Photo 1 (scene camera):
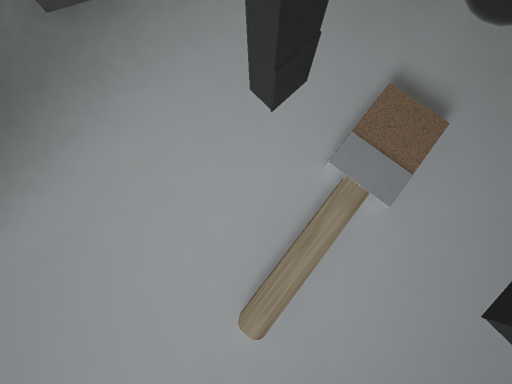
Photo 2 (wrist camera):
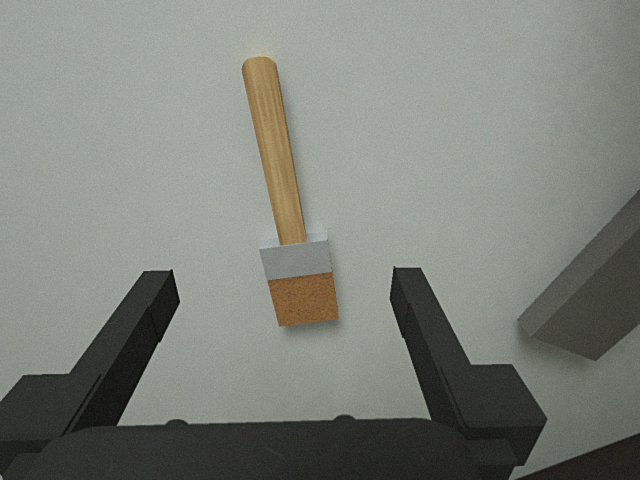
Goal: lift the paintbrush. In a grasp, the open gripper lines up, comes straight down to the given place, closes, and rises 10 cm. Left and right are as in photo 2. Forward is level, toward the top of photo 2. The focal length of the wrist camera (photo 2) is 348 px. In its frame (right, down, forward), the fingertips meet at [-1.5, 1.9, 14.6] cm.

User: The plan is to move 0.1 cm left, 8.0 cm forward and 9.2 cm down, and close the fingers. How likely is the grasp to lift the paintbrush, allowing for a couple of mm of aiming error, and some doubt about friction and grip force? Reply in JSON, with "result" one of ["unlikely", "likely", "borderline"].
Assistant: {"result": "likely"}

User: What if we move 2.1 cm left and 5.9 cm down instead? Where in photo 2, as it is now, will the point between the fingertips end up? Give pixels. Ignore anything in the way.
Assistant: [254, 223]

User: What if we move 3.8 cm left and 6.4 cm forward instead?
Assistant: [161, 128]

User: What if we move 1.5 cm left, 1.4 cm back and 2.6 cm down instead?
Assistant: [259, 277]

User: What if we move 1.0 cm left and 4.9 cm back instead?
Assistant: [270, 366]

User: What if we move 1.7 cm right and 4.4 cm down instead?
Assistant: [322, 234]

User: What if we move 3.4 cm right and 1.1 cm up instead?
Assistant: [368, 299]

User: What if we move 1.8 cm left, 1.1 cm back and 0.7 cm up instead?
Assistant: [241, 316]

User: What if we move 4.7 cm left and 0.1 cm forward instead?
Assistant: [171, 284]
